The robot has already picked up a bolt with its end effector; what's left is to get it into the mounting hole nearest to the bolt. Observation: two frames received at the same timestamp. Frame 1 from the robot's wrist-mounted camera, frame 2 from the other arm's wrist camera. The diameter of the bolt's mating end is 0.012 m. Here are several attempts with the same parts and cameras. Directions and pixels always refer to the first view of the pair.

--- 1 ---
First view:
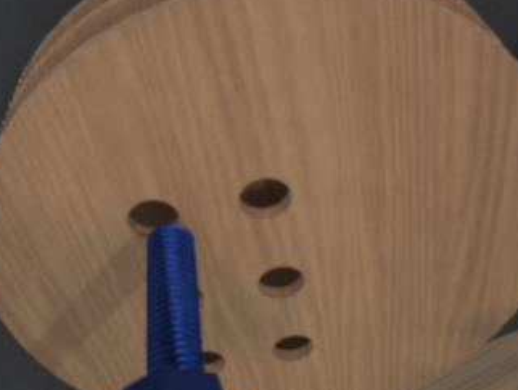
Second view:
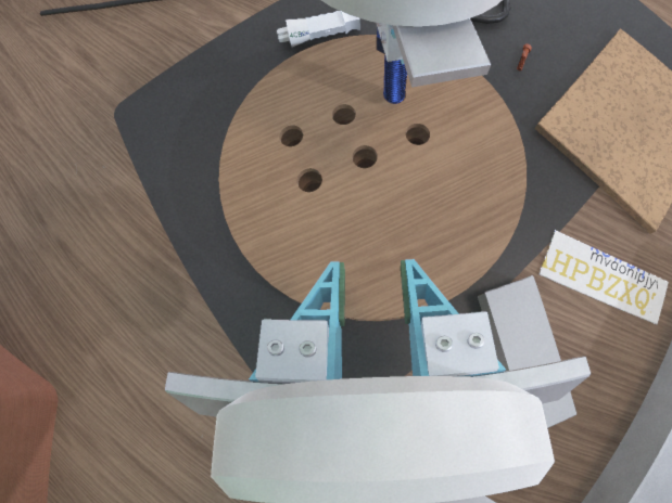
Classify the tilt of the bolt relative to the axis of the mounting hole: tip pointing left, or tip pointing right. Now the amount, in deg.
left, 1°
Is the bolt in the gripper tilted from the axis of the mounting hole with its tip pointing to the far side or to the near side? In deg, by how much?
far side, 1°
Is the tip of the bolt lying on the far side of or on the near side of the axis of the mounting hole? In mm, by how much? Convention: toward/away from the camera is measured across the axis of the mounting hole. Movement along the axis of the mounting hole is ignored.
far side, 1 mm
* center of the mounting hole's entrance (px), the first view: (153, 220)
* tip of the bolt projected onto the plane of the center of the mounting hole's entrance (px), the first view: (170, 224)

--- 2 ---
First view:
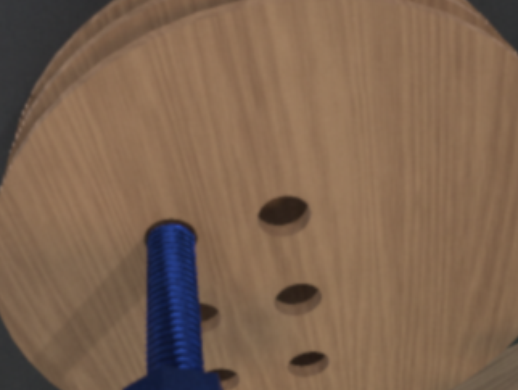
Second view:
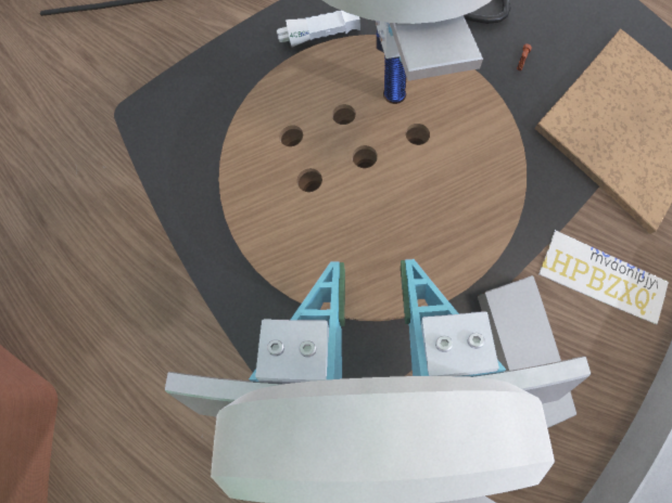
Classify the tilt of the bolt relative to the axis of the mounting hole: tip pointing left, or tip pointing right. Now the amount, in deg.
0°
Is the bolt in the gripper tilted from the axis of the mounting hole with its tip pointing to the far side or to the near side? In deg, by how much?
0°
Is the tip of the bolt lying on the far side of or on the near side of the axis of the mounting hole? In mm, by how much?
0 mm
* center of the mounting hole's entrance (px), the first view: (170, 239)
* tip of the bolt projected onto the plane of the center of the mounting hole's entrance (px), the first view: (170, 239)
